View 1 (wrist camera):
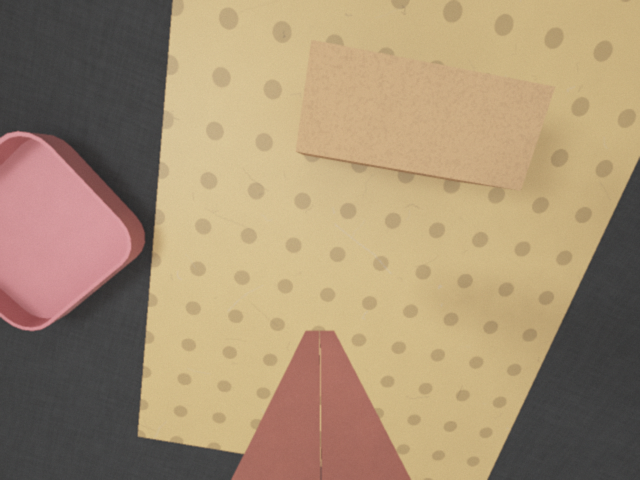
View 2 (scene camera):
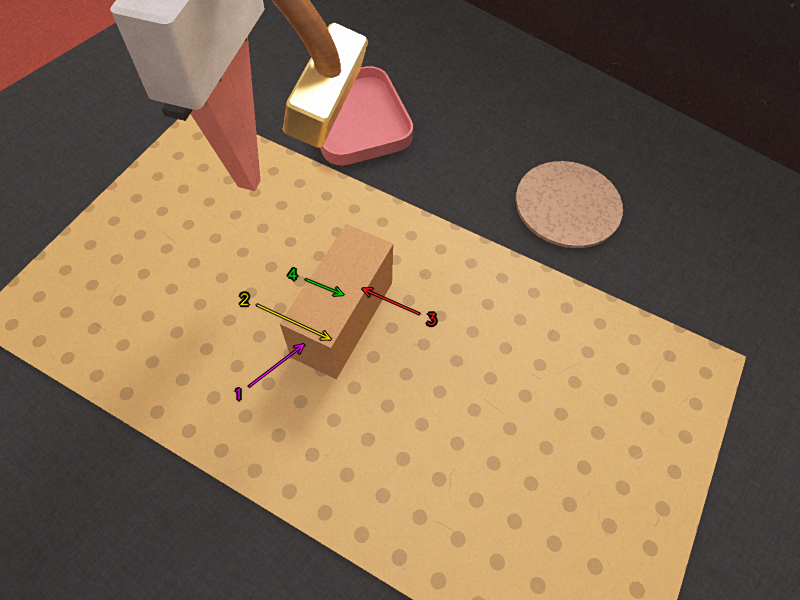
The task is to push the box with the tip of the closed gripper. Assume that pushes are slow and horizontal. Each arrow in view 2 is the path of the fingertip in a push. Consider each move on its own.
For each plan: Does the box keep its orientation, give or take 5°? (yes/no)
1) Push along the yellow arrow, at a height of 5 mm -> no
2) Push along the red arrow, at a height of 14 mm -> no
